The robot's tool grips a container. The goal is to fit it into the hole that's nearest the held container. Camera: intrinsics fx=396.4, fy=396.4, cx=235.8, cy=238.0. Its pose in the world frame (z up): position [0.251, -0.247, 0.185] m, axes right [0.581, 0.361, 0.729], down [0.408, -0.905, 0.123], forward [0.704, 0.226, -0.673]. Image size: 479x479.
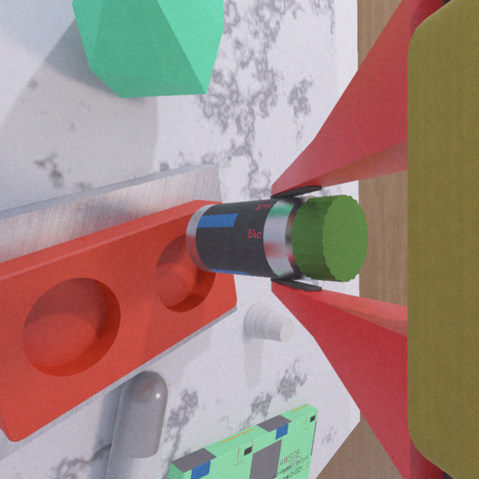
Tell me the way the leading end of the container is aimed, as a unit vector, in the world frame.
[0.10, -0.09, -0.99]
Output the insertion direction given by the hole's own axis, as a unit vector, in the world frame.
[0.00, 0.00, -1.00]
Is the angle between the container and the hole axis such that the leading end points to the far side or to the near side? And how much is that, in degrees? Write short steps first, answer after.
If it were straight, the container would be seen about 44° from end-on
It's seen about 40° from end-on
Its back end leans 44 - 40 = 4° to the near side, so its leading end points to the far side
=> 4 degrees to the far side
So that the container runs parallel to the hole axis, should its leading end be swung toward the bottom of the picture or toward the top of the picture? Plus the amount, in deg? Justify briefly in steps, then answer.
Leading end at (210, 238)
50 mm back along its center line: (297, 238)
If it were straight, that would be at (300, 254)
The difference has a component of 14.5 px toward the top of the picture
At about 2.65 px/mm, that's 14.5 / 2.65 = 5.5 mm
Its back end leans asin(5.5 / 50) = 6° that way, so its leading end points toward the bottom of the picture
=> 6 degrees up
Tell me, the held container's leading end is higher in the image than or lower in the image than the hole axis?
higher
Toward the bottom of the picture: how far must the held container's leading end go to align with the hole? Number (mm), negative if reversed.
18.4
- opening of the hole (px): (187, 272)
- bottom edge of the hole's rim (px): (178, 312)
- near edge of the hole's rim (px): (156, 267)
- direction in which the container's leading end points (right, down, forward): [-0.70, 0.00, 0.72]
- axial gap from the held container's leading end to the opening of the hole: 12.8 mm
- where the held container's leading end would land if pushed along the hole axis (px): (192, 235)
